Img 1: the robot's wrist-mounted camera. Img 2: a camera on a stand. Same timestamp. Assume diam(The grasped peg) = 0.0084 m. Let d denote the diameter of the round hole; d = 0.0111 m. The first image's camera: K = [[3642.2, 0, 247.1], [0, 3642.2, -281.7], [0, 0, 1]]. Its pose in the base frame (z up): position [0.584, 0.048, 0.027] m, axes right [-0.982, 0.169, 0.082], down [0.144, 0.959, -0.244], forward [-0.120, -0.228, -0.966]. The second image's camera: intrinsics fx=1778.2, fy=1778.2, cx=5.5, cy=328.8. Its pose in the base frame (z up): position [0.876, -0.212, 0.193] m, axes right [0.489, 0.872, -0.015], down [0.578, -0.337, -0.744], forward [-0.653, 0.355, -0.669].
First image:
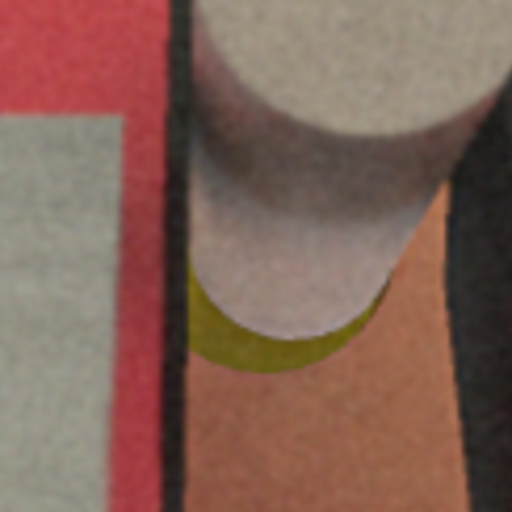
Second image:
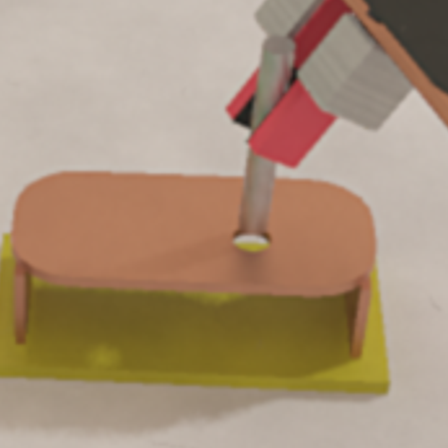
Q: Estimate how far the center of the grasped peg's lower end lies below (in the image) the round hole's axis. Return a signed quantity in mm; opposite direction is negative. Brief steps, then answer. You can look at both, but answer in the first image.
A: Tip at (292, 233), round hole at (263, 237)
Gap along the axis ≈ 3.7 mm
Pushed straight in, it lands at (283, 243)
Its miss has a component of 6.2 px toward the bottom of the picture
Scale that way ≈ 24.35 px/mm
Offset = 6.2 / 24.35 = 0.3 mm
So: 0.3
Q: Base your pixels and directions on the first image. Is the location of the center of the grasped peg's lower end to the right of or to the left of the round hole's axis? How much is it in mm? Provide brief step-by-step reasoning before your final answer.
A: Tip at (292, 233), round hole at (263, 237)
Gap along the axis ≈ 3.7 mm
Pushed straight in, it lands at (283, 243)
Its miss has a component of 19.9 px to the right
Scale that way ≈ 24.14 px/mm
Offset = 19.9 / 24.14 = 0.8 mm
So: Right, 0.8 mm
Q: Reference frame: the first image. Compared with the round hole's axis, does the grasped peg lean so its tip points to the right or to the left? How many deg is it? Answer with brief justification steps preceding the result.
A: Tip at (292, 233)
50 mm back along its center line: (347, 38)
If it were straight, that would be at (466, 35)
The difference has a component of 118.4 px to the left
At about 36.8 px/mm, that's 118.4 / 36.8 = 3.2 mm
Its top leans asin(3.2 / 50) = 4° that way, so its tip points to the right
So: Right, 4 deg
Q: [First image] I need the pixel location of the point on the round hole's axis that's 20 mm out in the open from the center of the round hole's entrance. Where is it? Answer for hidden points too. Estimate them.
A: (311, 178)
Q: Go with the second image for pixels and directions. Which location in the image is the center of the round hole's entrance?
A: (251, 238)
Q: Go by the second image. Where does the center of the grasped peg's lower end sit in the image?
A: (252, 225)
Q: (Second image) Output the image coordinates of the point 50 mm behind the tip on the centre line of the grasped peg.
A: (273, 82)
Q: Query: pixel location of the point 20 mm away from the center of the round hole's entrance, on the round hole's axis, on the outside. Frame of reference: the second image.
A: (257, 181)
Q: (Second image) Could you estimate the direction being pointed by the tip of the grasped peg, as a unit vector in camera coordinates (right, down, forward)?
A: [-0.01, 0.70, 0.71]
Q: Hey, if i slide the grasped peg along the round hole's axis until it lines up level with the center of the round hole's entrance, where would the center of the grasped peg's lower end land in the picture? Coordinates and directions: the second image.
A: (251, 236)
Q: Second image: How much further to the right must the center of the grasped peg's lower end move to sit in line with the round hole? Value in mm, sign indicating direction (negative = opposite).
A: 0.2
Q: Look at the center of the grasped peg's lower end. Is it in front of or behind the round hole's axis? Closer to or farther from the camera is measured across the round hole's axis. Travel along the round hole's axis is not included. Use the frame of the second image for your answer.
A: Behind
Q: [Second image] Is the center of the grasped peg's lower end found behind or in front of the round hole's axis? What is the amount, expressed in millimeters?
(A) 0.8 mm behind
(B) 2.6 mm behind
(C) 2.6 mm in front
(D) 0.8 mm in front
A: A
